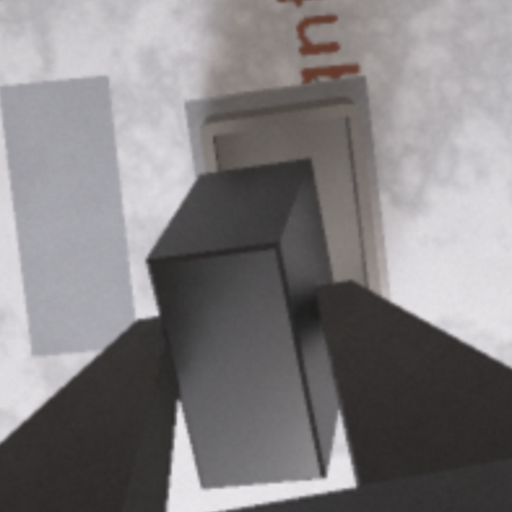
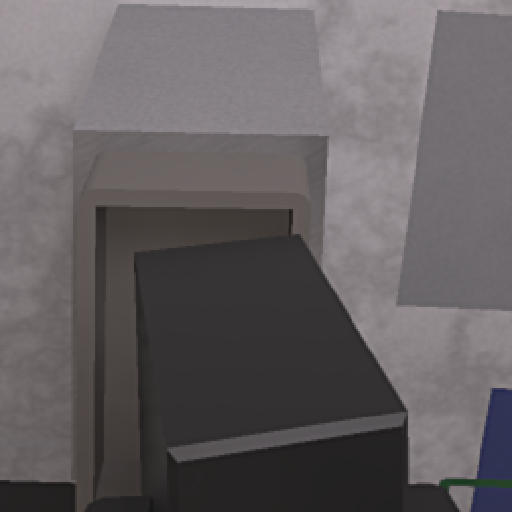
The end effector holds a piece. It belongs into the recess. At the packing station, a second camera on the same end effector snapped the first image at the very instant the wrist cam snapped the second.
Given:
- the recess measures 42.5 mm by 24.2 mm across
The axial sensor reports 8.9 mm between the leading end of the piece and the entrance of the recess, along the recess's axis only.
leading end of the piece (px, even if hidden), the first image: [276, 267]
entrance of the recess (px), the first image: [296, 242]
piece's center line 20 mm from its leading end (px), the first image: [259, 314]
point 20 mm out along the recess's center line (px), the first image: [301, 270]
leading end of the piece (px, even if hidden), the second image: [221, 395]
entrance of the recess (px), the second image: [190, 364]
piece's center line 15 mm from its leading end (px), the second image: [242, 470]
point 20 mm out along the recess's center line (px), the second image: [178, 475]
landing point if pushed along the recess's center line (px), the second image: [224, 351]
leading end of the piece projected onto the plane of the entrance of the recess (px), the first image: [275, 255]
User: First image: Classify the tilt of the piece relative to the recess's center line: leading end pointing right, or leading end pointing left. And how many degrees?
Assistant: 9 degrees right
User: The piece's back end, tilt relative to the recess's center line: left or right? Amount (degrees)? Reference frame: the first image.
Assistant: 9 degrees left
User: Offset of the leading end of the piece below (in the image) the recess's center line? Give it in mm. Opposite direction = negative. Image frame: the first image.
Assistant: +2.4
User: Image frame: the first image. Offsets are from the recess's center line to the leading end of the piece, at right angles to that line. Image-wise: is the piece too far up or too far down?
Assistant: Too far down
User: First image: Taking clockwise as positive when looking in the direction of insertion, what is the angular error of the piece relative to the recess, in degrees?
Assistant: -3°
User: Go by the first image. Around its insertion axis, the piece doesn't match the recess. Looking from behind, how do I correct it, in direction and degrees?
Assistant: Clockwise by 3°
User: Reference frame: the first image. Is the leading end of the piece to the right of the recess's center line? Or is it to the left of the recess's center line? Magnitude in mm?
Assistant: 3.8 mm left
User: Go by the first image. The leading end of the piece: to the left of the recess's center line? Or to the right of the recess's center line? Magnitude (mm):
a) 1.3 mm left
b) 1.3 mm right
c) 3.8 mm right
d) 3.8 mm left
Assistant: d
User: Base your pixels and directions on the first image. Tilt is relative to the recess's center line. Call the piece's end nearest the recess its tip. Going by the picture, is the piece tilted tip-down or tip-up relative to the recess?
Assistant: tip-up
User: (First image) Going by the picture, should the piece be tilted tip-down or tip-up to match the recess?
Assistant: tip-down
